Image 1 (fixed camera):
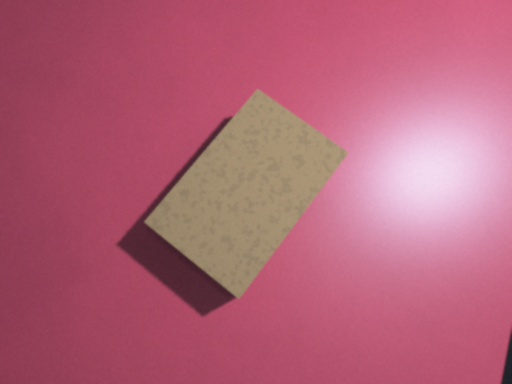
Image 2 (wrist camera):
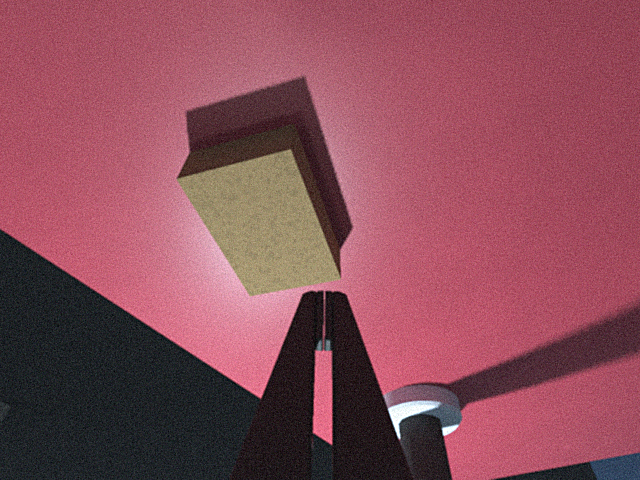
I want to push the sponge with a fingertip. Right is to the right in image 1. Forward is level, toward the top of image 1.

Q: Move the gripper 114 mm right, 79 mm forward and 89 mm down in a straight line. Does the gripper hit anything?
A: No.
